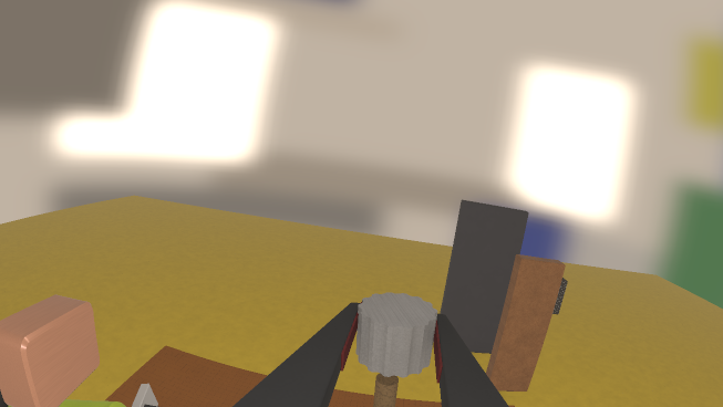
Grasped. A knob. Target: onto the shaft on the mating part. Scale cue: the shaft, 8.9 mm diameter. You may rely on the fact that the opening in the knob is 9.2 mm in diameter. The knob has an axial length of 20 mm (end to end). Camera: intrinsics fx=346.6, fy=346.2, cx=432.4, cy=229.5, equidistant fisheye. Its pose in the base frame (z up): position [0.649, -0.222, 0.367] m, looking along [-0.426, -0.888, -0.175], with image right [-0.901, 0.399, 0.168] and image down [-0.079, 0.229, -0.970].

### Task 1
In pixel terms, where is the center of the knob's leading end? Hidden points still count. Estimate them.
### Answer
(393, 355)
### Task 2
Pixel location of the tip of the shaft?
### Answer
(387, 378)
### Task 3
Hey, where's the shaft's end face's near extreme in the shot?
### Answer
(386, 385)
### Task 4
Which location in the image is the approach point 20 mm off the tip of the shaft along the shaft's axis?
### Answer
(392, 334)
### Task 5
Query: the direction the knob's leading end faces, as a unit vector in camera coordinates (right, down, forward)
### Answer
[-0.13, 0.97, 0.22]
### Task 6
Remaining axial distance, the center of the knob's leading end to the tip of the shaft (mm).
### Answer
10.6 mm
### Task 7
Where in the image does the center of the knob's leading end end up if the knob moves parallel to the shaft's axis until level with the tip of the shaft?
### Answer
(390, 377)
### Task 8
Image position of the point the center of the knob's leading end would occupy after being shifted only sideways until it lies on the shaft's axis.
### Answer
(389, 356)
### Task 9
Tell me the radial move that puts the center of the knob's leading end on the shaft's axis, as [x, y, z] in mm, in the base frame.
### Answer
[1.7, 0.7, 0.0]
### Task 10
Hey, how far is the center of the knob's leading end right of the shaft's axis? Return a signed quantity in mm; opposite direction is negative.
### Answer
1.3
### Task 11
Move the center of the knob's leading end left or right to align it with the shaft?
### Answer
Left
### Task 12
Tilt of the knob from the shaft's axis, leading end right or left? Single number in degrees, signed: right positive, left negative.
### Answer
1
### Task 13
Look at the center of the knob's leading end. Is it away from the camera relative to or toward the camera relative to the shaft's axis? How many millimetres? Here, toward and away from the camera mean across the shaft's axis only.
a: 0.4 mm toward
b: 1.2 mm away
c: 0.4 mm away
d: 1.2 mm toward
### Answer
b
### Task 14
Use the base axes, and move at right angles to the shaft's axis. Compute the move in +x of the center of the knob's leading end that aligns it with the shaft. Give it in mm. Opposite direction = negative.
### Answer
1.7
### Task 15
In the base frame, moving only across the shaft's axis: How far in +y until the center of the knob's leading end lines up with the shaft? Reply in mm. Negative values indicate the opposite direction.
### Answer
0.7
